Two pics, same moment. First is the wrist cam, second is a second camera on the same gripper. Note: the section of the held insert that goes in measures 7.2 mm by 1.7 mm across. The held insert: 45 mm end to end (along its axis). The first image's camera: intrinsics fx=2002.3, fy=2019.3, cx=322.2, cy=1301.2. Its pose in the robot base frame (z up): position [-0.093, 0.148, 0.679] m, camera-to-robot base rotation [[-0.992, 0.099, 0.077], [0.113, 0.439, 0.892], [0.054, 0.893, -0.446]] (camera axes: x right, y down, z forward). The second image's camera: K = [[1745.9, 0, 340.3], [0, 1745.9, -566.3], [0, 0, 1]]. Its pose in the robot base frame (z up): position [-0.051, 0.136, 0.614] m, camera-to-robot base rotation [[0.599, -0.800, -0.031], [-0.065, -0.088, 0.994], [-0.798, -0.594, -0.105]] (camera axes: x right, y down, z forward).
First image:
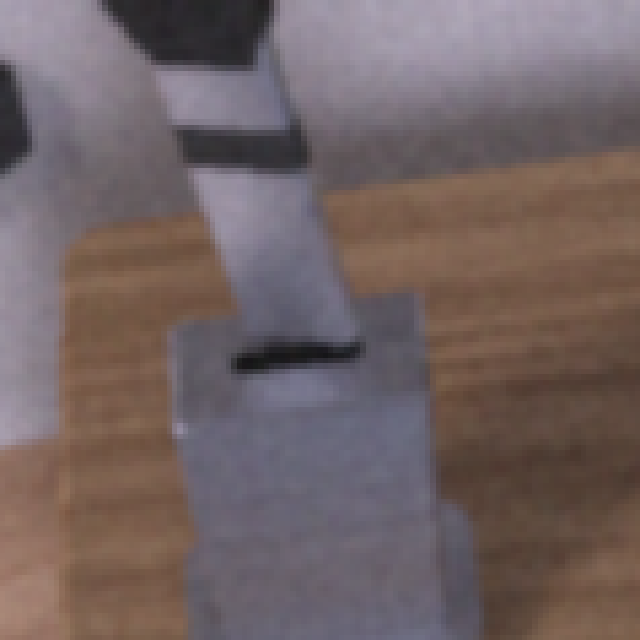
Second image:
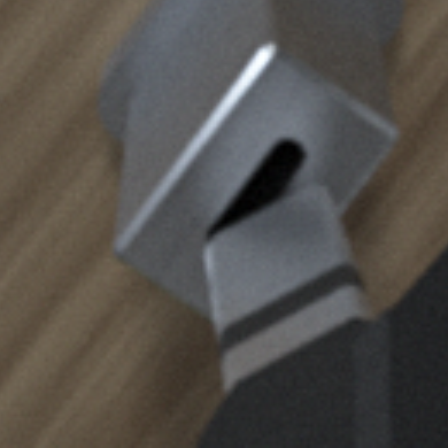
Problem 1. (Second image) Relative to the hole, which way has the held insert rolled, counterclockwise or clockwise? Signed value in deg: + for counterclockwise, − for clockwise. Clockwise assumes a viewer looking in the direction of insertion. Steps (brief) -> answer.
Across its tip, its midline runs from x=207, y=258 to x=329, y=192
Matched to the hole, that would run from x=228, y=283 to x=308, y=166
So it's rolled about 29° clockwise
=> -29
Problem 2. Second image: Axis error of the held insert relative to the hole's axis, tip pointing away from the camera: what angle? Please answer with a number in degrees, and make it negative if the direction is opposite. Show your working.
If it were straight, the held insert would be seen about 29° from end-on
It's seen about 22° from end-on
Its back end leans 29 - 22 = 7° toward the camera, so its tip points away from the camera
=> 7
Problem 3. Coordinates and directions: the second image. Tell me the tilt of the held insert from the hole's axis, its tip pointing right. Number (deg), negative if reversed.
-4
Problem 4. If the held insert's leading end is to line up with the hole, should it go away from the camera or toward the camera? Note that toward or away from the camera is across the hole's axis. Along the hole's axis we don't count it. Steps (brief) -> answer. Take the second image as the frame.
The second image: tip at x=268, y=224, hole at x=256, y=197
The first image: tip at x=303, y=327, hole at x=297, y=356
Let g be the gap along the axis, d the offset away from the second image's camera, and s the offset to the right in the second image
s ≈ 0.6 mm
In the second image it looks 1.4 mm out along the axis: 0.48 g + 0.88 d - 0.01 s = 1.4
In the first image it looks 1.3 mm out along the axis: 0.78 g + 0.36 d + 0.5 s = 1.3
Solving: g = 0.7 mm, d = 1.2 mm
=> Toward
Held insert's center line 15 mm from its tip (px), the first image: x=217, y=71
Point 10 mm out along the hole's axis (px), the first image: x=272, y=185
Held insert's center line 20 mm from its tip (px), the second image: x=316, y=416
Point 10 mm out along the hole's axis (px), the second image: x=259, y=308
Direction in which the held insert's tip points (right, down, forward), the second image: [-0.14, 0.06, 0.99]
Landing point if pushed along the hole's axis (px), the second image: x=268, y=216
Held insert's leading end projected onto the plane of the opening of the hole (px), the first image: x=305, y=340
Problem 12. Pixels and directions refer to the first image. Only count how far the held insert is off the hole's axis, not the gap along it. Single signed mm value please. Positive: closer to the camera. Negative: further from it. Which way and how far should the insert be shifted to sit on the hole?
1.2
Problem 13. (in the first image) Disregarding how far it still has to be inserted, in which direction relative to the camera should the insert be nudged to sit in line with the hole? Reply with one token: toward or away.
toward
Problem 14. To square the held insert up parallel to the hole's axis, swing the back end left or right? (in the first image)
Right
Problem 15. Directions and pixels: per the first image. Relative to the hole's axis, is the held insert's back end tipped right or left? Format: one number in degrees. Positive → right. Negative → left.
-9
